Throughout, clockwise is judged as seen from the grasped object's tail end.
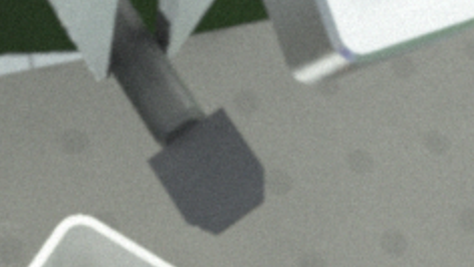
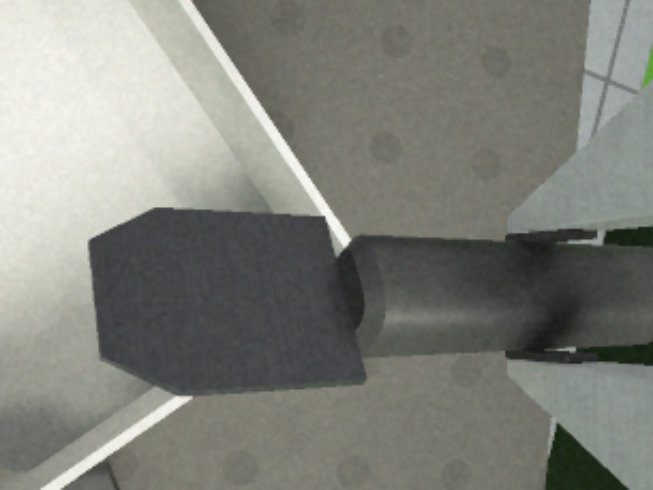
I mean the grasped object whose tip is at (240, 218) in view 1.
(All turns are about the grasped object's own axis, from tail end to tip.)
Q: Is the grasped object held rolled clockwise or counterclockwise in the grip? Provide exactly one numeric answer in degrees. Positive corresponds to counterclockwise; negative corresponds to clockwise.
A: -30

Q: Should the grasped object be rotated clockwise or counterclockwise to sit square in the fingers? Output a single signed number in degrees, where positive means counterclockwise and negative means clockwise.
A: 30

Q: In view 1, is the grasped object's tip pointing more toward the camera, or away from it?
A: toward
